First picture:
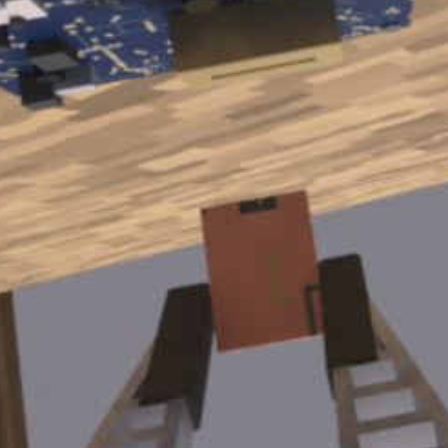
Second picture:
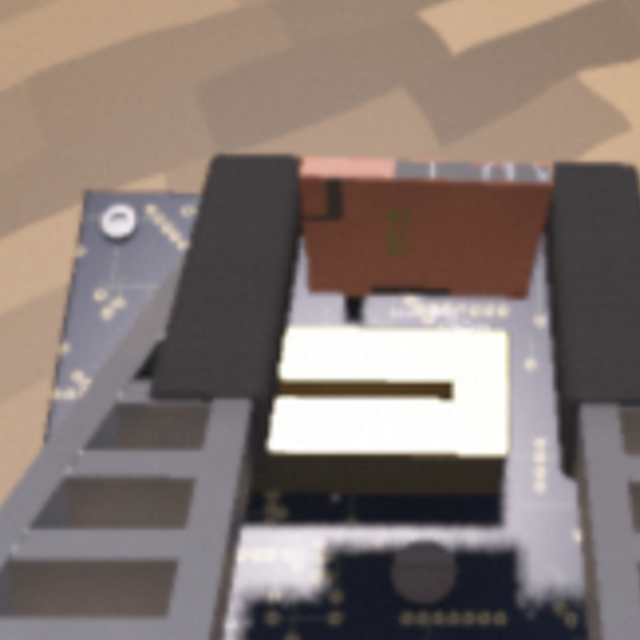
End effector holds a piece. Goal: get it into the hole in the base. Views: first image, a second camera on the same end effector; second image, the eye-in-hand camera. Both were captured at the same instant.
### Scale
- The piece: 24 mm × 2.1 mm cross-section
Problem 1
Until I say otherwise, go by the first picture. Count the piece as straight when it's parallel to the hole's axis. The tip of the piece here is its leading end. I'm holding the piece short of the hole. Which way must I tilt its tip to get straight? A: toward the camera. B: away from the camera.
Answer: A
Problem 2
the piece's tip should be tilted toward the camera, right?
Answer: yes
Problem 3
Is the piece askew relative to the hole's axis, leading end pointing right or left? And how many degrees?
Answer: 1 degree right
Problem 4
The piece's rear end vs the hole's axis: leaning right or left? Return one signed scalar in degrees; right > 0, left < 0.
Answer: -1
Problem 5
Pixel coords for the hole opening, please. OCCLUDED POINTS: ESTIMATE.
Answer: (263,68)
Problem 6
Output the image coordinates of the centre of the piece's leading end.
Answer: (253,199)
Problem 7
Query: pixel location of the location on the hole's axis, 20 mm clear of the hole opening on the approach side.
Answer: (278,151)
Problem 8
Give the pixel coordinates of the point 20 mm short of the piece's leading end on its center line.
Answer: (265,288)
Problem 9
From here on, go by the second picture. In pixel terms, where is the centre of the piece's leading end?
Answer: (418,288)
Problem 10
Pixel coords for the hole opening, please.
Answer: (354,389)
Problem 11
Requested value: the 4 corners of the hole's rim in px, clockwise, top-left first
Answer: (253,376), (456,379), (455,402), (250,399)
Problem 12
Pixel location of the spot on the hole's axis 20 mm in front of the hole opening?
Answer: (353,321)
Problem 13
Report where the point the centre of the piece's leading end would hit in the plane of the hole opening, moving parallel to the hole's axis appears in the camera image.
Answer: (413,393)
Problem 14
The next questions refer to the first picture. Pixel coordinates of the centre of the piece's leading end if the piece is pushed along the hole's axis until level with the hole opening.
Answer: (232,73)
